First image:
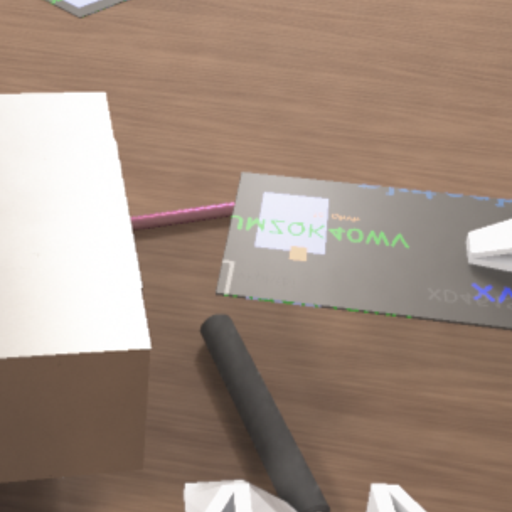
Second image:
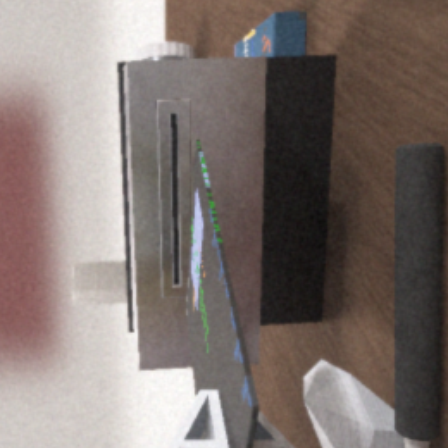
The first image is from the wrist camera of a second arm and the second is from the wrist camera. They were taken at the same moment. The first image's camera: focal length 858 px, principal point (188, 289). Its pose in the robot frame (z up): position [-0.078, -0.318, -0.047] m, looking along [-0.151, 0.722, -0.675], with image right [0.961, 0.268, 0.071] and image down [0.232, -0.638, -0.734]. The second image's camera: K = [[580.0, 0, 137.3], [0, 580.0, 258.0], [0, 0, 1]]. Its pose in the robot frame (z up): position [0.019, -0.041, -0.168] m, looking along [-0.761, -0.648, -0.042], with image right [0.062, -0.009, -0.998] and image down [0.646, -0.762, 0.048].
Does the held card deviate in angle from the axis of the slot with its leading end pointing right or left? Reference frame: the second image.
Right

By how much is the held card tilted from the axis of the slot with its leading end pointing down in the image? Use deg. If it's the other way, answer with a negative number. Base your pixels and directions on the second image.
-19

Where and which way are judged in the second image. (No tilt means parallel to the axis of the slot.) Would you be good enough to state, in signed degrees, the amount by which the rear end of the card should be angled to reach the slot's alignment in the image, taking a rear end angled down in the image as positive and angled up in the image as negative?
-19°

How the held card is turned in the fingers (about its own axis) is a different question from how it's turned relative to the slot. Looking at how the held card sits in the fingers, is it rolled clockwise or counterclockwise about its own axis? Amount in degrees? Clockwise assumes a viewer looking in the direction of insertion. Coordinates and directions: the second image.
0°

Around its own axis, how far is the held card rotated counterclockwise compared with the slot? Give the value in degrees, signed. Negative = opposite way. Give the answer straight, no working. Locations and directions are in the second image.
-1

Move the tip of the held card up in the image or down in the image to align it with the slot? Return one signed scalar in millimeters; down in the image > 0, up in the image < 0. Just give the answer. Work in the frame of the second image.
-3.2
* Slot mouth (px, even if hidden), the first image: (127, 221)
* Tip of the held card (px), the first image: (229, 228)
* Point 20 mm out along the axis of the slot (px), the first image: (201, 218)
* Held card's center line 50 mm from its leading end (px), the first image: (419, 249)
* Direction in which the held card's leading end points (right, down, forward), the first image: [-0.99, -0.12, 0.11]
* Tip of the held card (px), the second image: (192, 231)
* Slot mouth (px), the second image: (175, 203)
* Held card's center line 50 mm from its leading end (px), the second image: (211, 361)
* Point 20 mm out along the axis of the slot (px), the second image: (183, 215)
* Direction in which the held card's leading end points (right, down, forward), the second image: [0.00, -0.56, 0.83]
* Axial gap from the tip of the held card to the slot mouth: 27.1 mm
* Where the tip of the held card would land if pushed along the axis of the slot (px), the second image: (179, 213)
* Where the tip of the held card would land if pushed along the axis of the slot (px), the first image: (128, 233)

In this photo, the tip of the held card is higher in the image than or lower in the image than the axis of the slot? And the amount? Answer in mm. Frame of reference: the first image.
Lower, 3.1 mm

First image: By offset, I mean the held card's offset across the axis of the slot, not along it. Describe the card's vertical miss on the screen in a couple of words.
Too far down

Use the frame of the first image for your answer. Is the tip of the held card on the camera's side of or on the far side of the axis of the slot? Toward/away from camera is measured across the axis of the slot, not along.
Camera's side

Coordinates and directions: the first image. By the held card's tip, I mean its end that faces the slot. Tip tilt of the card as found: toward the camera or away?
As found, the tip is tilted 17° away from the camera.

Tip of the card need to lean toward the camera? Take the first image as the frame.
Yes
